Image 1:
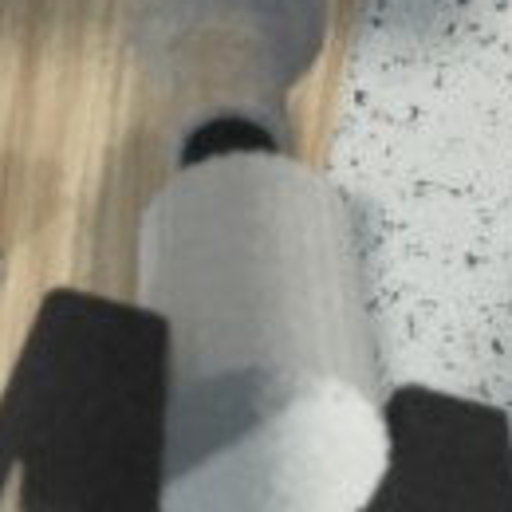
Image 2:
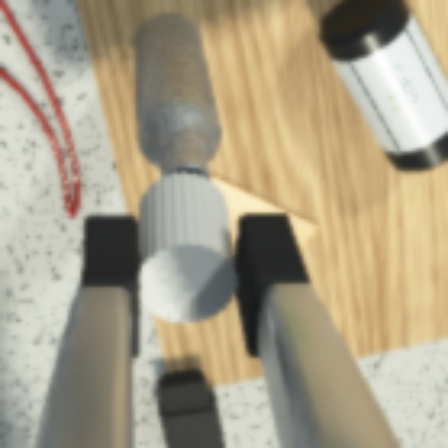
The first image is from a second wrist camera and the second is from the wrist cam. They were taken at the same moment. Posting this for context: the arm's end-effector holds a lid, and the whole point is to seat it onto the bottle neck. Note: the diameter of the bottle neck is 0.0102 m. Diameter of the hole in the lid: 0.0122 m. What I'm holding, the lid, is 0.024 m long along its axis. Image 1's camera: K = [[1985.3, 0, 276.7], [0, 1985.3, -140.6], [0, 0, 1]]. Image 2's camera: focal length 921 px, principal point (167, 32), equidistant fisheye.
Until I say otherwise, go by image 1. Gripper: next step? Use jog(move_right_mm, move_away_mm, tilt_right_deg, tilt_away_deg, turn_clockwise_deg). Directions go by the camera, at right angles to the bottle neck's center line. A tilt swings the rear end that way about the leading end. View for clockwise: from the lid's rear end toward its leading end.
jog(-1.2, -0.9, -2, -1, 0)
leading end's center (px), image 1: (246, 238)
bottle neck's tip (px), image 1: (230, 157)
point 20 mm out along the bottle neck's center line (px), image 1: (233, 313)
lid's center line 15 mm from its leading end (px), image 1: (257, 369)
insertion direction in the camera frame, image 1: [-0.03, -0.46, 0.89]
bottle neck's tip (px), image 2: (186, 186)
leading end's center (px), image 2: (183, 210)
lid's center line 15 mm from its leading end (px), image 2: (185, 255)
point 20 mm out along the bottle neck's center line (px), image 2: (194, 241)
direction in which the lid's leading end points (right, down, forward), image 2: [-0.02, -0.36, 0.93]
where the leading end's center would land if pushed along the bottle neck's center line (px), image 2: (179, 184)
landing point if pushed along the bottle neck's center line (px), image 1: (244, 165)
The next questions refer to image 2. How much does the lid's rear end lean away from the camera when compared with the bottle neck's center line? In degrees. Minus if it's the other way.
-1
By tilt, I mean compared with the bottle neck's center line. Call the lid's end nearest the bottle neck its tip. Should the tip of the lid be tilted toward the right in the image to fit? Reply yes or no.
no
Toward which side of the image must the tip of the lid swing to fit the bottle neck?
Left
